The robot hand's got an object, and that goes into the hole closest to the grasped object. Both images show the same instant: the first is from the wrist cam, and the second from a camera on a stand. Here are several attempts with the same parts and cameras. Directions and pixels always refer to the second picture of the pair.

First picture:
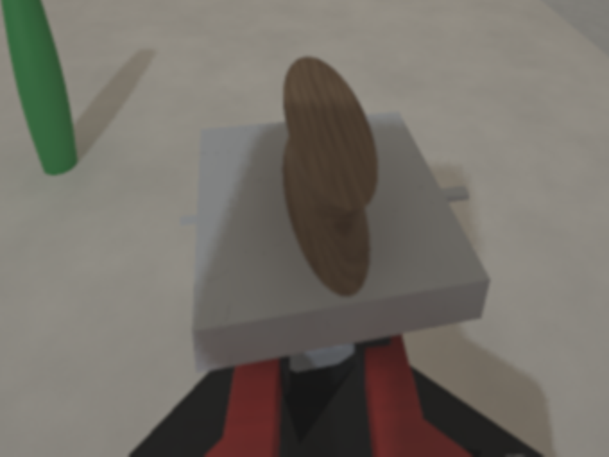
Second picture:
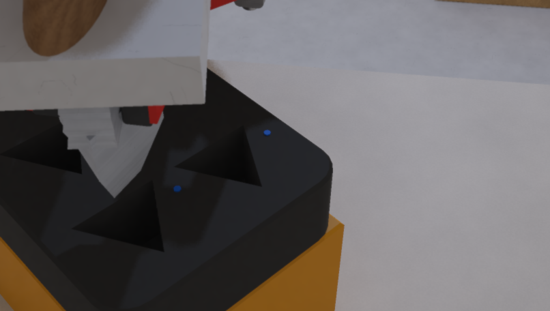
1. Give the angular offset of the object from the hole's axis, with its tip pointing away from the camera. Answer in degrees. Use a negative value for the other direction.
-2.1
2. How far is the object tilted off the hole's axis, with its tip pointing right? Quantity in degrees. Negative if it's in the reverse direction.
+1.1
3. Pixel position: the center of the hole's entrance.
[129, 219]
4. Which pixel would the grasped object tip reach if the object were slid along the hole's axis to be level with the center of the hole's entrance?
[124, 214]

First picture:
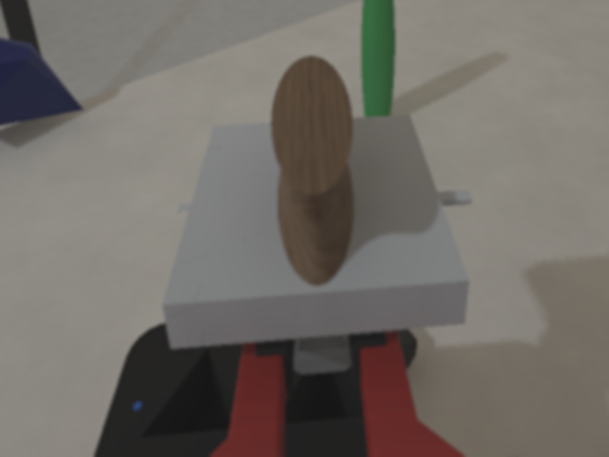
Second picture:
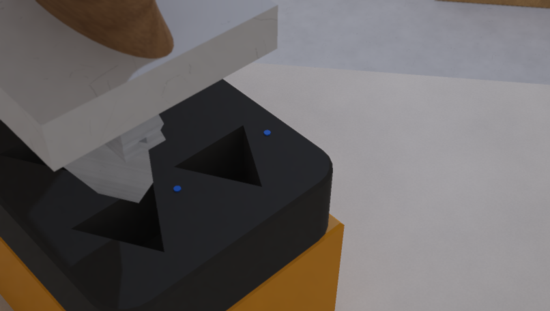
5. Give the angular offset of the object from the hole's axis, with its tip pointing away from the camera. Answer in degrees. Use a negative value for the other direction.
0.0
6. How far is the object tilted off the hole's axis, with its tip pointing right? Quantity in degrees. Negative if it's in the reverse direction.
0.0
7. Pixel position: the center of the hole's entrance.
[129, 219]
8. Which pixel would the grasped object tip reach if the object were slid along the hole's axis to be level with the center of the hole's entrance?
[129, 219]

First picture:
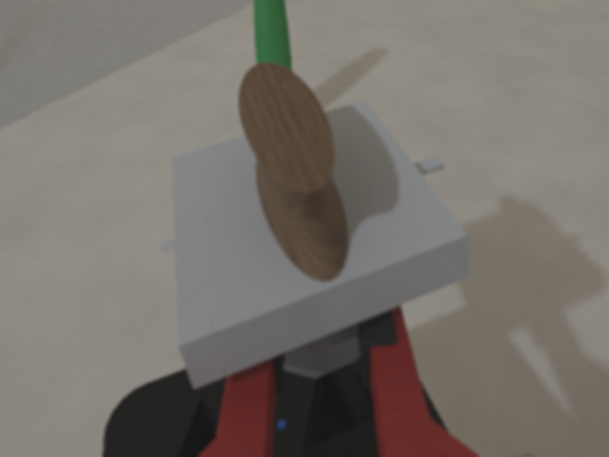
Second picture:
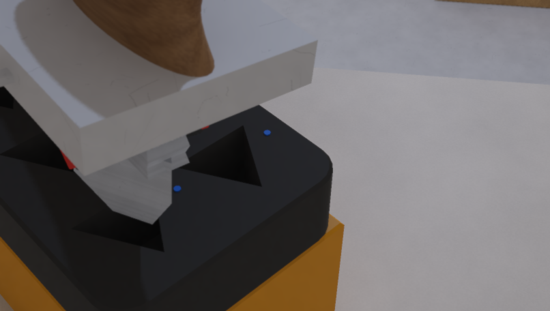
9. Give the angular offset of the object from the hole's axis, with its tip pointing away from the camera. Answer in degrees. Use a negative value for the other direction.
-2.6
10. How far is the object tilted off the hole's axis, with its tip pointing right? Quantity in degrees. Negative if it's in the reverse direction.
-5.7
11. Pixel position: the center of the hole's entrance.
[129, 219]
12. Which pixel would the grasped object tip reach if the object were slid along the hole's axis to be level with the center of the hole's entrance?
[142, 230]

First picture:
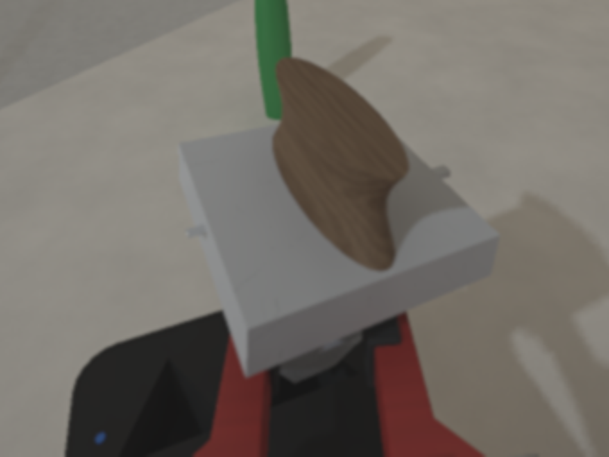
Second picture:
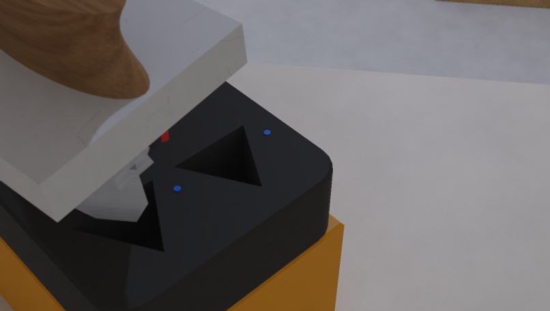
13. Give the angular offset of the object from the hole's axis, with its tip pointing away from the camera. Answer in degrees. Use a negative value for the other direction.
+2.2
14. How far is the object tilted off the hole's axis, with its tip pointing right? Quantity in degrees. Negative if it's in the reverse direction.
+5.8
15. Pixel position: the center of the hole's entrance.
[129, 219]
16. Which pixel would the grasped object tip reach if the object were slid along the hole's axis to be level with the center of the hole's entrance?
[121, 217]

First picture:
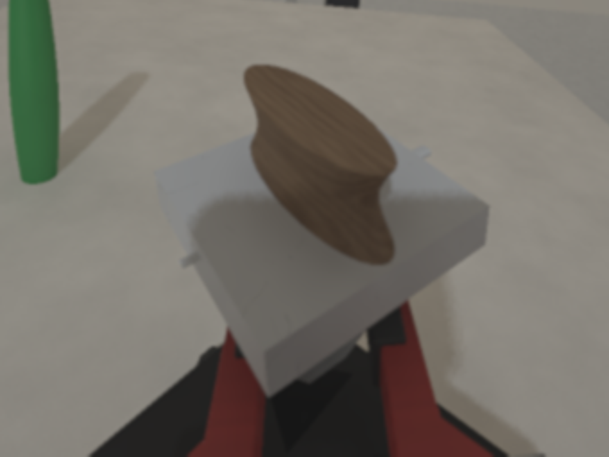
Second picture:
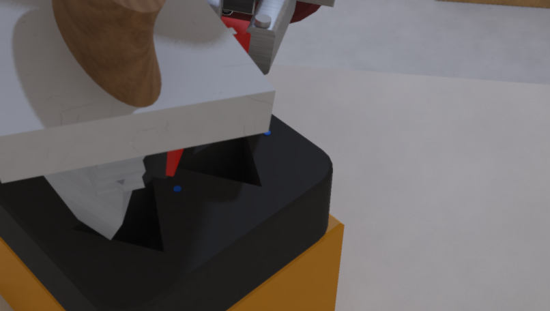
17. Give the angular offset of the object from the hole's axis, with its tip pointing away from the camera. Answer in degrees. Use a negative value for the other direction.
-1.8
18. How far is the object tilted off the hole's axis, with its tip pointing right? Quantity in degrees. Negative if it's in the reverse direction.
-8.9
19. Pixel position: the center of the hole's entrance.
[129, 219]
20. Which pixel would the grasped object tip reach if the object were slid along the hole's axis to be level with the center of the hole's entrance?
[105, 232]
